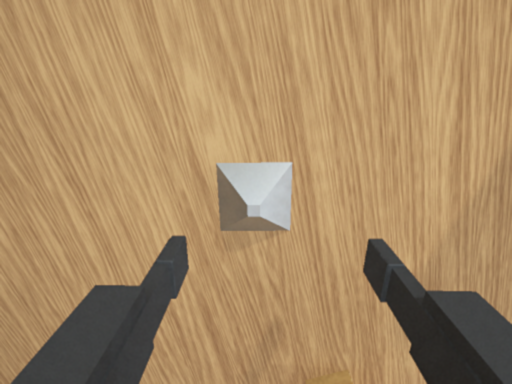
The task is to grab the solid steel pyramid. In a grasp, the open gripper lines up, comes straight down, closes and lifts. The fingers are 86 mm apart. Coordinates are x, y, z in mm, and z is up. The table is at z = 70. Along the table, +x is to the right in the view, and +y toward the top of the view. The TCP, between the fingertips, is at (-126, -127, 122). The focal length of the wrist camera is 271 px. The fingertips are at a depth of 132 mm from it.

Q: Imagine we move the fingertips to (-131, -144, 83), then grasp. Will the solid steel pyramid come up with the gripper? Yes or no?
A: No

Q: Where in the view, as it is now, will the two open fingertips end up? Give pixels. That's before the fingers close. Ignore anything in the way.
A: (198, 242) and (333, 244)

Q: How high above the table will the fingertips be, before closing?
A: 13 mm
